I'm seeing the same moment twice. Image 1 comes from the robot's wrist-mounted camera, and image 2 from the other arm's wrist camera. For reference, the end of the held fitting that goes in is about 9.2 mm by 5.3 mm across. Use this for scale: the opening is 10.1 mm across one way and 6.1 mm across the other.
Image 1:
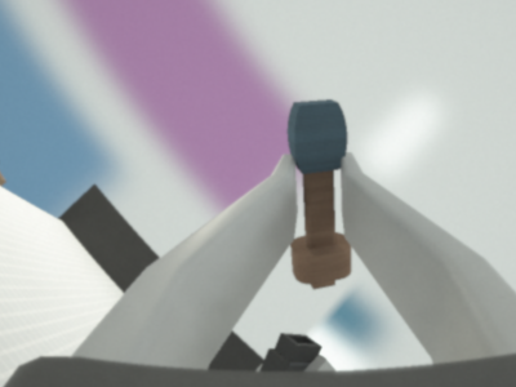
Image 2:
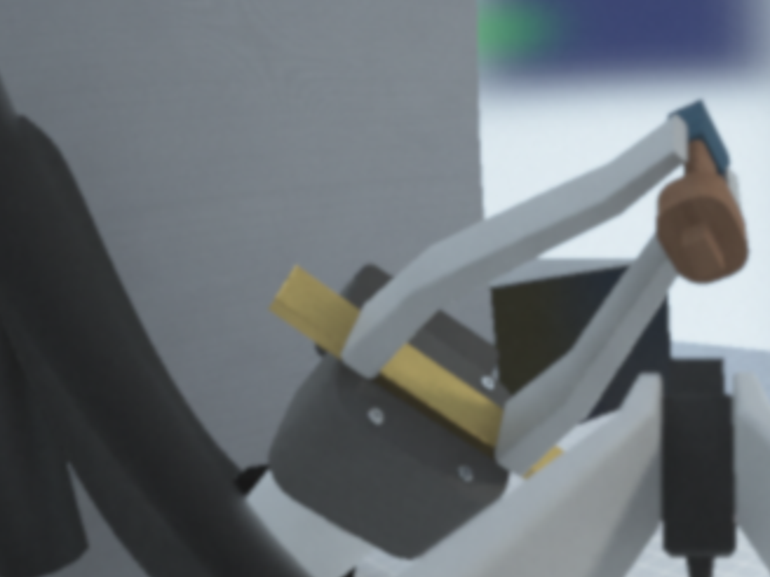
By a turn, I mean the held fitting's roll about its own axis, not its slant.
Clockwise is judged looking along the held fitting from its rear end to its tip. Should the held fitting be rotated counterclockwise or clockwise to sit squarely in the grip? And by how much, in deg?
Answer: clockwise, 17 degrees
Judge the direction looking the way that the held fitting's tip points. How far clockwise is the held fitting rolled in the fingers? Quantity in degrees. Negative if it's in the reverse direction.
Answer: -17
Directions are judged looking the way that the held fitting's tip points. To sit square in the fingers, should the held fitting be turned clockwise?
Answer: yes
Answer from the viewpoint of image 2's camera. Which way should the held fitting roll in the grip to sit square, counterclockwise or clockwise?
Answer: counterclockwise
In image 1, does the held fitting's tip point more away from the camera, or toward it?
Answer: away
